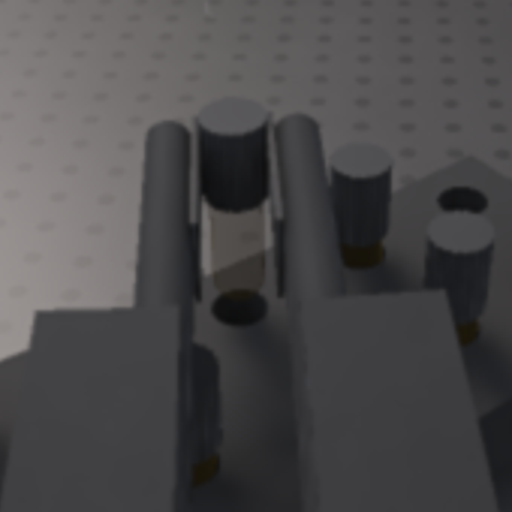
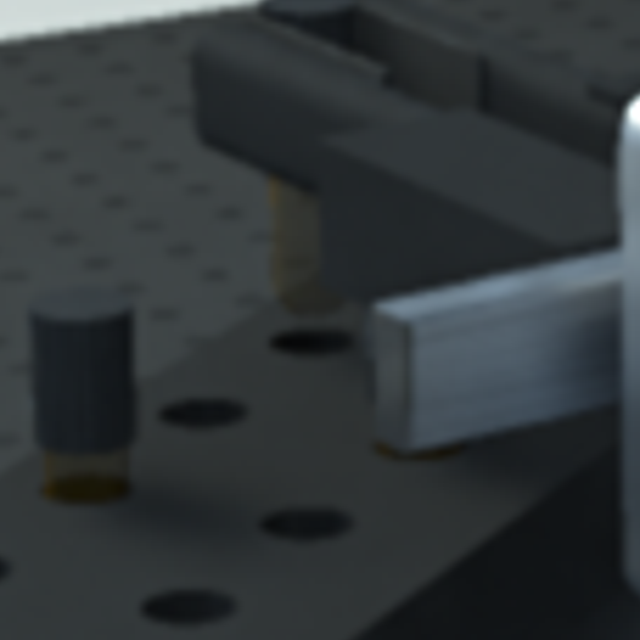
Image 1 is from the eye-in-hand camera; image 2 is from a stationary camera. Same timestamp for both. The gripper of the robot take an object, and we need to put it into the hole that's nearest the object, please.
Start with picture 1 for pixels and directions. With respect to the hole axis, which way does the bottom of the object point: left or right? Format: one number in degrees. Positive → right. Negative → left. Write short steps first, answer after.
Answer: Bottom at [239, 294]
30 mm back along its center line: [233, 140]
If it were straight, that would be at [232, 139]
The difference has a component of 0.6 px right
At about 6.77 px/mm, that's 0.6 / 6.77 = 0.1 mm
Its upper end leans asin(0.1 / 30) = 0° that way
Answer: 0
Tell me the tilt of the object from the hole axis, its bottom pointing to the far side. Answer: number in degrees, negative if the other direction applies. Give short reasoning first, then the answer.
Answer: If it were straight, the object would be seen about 50° from end-on
It's seen about 49° from end-on
Its upper end leans 50 - 49 = 1° to the near side, so its bottom points to the far side
Answer: 1
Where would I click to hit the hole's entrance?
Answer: [239, 307]
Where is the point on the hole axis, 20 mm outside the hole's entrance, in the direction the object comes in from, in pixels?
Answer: [236, 209]
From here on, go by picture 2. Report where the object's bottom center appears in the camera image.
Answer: [312, 315]
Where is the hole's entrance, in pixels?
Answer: [313, 341]
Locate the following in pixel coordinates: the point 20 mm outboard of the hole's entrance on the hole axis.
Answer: [309, 158]
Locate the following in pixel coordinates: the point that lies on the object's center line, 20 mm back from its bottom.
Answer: [309, 132]
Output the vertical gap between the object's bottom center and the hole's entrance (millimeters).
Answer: 2.9
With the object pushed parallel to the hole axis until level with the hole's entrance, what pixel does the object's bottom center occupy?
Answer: [313, 341]
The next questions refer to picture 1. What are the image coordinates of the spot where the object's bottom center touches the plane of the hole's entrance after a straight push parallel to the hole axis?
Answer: [239, 307]
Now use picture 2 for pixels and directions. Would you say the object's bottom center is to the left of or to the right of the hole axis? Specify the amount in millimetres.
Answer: 0.0 mm
